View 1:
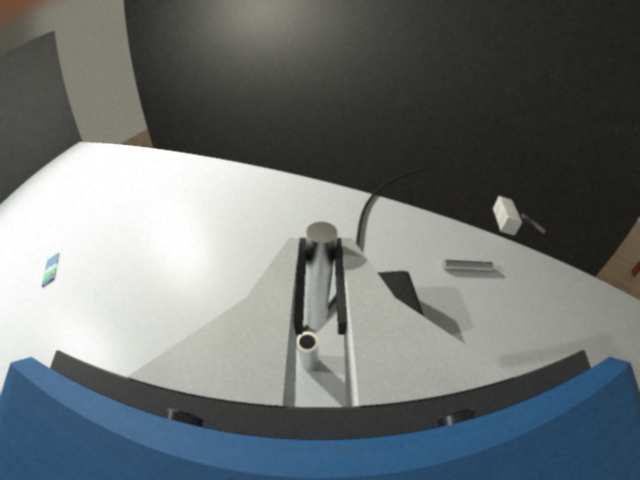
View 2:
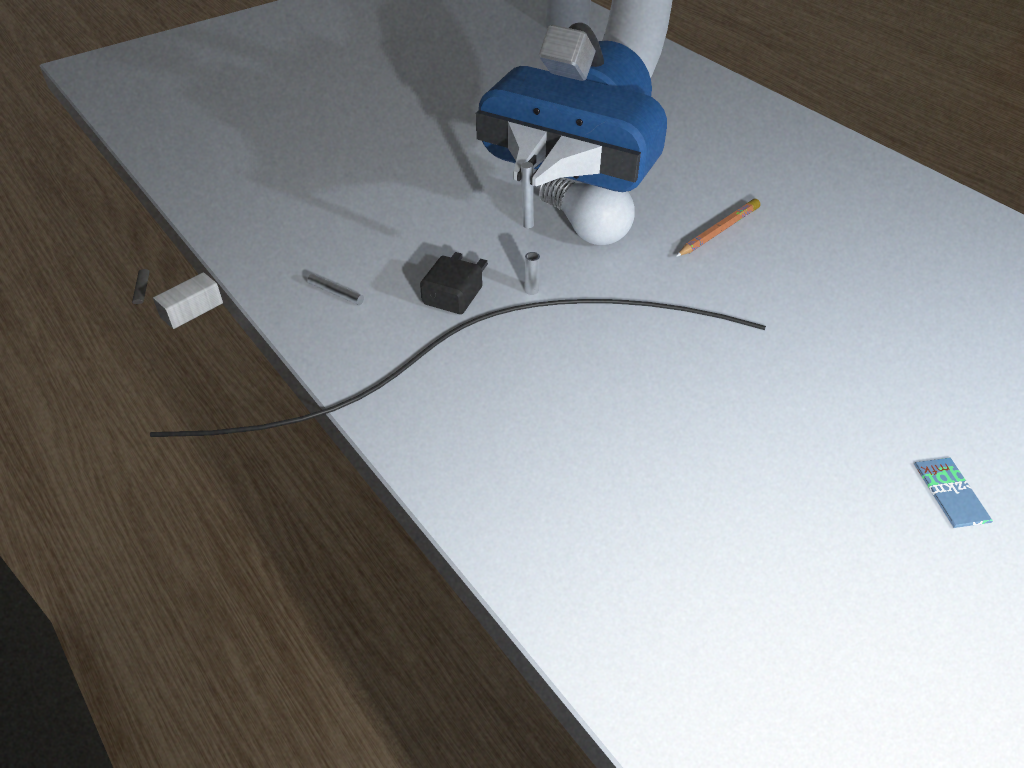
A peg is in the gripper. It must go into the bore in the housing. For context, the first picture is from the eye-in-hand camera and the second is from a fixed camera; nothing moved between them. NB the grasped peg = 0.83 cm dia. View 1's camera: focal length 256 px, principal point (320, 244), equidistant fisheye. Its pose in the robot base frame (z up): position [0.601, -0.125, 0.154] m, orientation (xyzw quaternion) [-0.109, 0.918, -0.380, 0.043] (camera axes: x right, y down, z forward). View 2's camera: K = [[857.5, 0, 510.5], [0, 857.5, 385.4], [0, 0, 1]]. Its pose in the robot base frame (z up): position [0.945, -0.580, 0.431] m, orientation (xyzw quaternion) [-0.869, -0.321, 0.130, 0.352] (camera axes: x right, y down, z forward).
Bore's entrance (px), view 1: (307, 341)
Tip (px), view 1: (316, 320)
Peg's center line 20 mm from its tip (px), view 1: (317, 294)
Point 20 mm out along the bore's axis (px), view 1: (305, 323)
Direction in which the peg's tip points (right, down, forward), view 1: [-0.04, 0.70, 0.71]
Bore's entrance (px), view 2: (532, 256)
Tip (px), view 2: (528, 225)
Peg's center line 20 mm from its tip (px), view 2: (527, 201)
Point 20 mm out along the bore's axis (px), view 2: (533, 234)
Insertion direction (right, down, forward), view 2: [0.00, 0.70, 0.72]
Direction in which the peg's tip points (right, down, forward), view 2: [0.03, 0.71, 0.70]
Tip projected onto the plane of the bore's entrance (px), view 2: (527, 253)
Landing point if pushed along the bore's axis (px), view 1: (316, 344)
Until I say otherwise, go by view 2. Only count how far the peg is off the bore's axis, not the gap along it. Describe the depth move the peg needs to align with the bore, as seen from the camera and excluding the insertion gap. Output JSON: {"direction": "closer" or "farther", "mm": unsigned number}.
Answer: {"direction": "closer", "mm": 3}
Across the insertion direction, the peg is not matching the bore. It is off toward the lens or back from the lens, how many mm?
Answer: Back from the lens, 3 mm.
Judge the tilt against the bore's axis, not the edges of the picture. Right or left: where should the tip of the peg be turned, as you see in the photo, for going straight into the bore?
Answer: left
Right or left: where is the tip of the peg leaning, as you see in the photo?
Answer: right
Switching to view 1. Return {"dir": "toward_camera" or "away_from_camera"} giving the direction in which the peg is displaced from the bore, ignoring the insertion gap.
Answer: {"dir": "toward_camera"}
